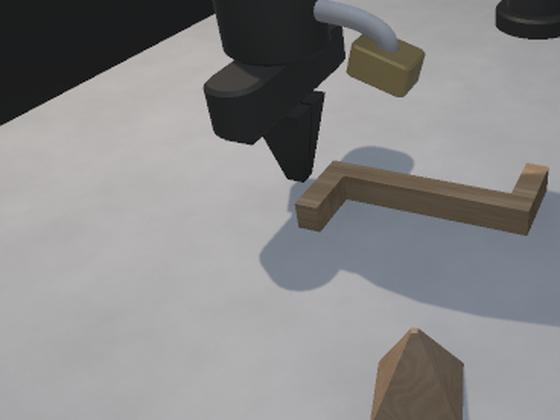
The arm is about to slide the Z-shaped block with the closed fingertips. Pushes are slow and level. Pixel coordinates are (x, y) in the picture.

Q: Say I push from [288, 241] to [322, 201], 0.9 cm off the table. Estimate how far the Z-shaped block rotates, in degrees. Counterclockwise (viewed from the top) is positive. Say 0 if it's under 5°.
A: -14
